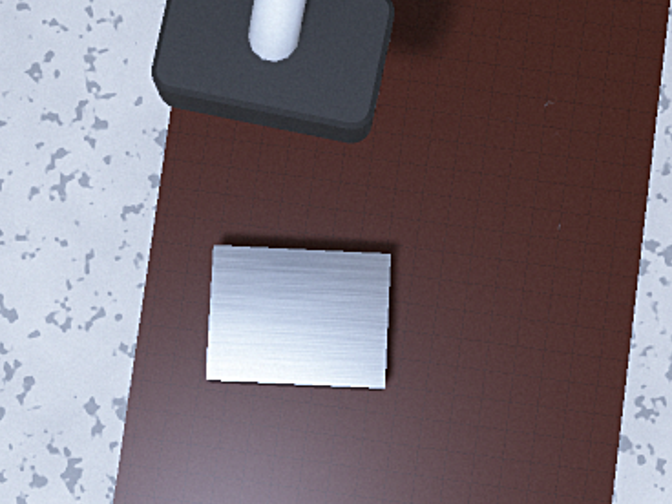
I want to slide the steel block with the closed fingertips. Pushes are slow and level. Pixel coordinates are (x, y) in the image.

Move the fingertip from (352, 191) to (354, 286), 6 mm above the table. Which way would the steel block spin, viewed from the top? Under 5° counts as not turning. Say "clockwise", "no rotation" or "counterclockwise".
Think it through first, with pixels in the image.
In the image, it goes mostly down.
The center of mass is at (298, 319).
The push's line passes right of the center of mass.
Pushing down, right of the center of mass, turns it clockwise.
Answer: clockwise
